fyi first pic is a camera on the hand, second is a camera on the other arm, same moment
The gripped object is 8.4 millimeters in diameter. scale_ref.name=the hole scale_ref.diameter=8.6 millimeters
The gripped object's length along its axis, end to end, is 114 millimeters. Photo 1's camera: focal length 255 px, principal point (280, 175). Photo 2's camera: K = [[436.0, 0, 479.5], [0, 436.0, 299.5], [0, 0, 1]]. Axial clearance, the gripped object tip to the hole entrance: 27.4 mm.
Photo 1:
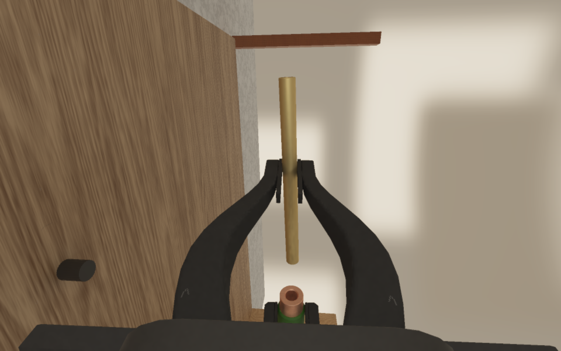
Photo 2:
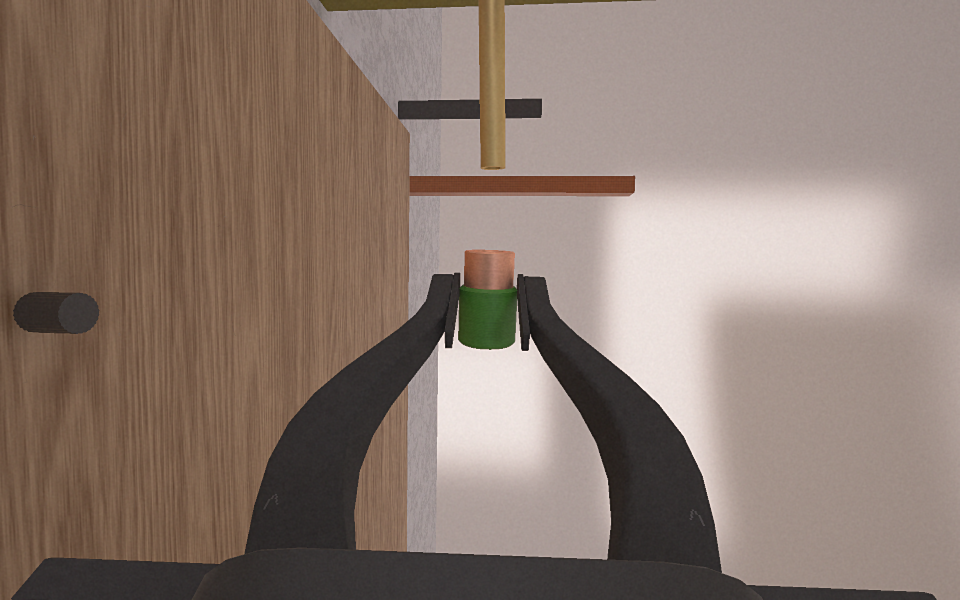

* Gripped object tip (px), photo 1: (292, 260)
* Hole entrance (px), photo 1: (291, 294)
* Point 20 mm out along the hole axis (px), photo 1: (292, 273)
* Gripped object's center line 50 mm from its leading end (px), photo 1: (290, 193)
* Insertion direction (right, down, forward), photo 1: [0.00, 0.90, 0.43]
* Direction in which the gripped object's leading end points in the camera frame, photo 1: [0.04, 0.91, 0.40]
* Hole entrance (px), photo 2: (489, 251)
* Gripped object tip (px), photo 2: (493, 168)
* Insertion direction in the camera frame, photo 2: [-0.03, 0.99, 0.17]
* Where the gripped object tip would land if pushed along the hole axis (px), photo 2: (490, 250)
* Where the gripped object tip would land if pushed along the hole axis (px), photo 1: (291, 289)
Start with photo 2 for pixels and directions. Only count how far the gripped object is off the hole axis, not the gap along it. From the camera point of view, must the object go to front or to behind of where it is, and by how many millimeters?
To front, 4.5 mm
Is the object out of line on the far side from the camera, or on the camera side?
On the far side from the camera, 4.5 mm.
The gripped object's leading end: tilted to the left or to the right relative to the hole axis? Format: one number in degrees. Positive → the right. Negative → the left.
+3
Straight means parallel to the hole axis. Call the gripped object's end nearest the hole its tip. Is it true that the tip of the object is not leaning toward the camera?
No
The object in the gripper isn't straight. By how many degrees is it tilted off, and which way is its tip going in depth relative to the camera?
2°, tip toward the camera
